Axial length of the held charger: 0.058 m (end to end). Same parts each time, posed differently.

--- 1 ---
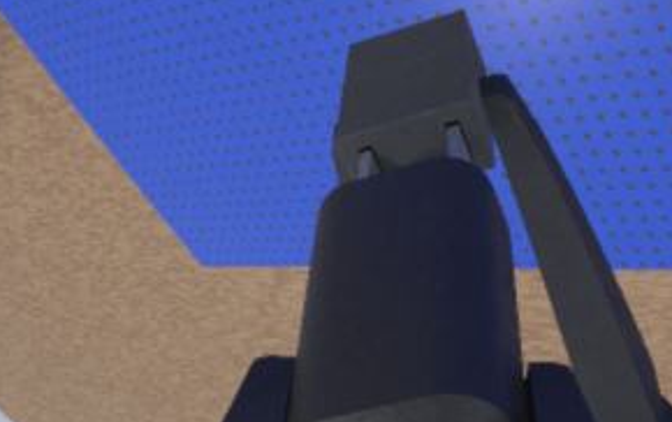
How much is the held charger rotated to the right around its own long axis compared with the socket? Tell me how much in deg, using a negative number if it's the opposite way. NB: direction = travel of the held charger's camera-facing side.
0
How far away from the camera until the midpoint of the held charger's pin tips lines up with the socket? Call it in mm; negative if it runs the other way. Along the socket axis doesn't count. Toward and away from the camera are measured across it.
0
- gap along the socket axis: 0 mm

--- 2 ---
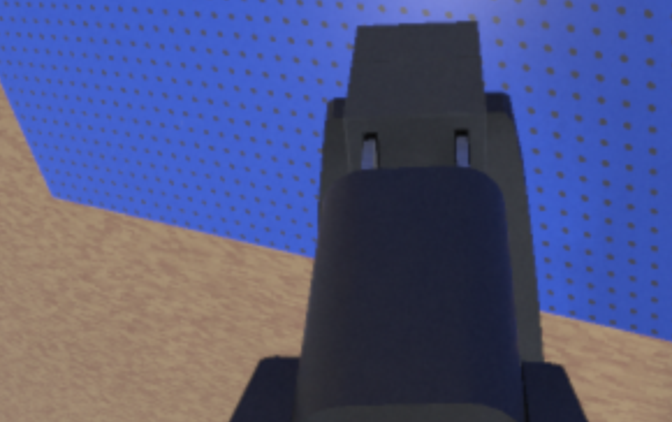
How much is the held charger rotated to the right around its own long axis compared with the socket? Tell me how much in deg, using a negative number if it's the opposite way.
0
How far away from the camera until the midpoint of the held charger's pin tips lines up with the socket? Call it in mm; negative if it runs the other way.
0
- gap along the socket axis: 1 mm

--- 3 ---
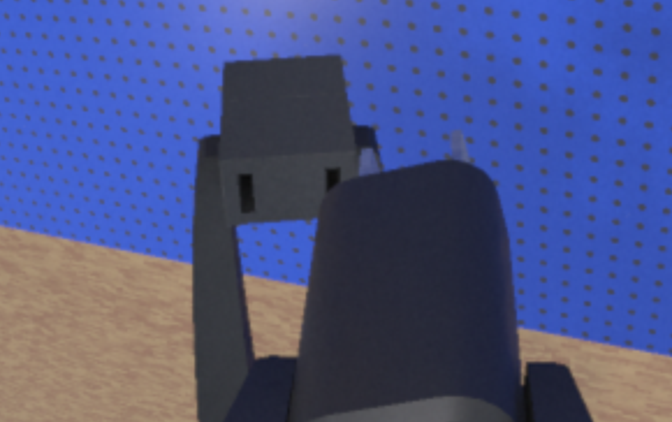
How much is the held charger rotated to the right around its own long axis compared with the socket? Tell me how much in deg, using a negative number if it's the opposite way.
-15
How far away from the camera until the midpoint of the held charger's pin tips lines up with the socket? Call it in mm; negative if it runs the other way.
5
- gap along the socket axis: 4 mm

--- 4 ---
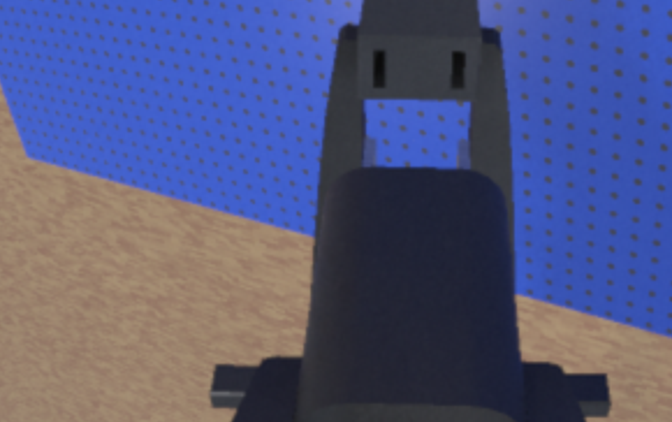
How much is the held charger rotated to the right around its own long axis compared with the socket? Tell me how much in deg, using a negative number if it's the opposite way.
0
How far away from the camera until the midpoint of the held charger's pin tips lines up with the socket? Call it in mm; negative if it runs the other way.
0
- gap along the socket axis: 26 mm
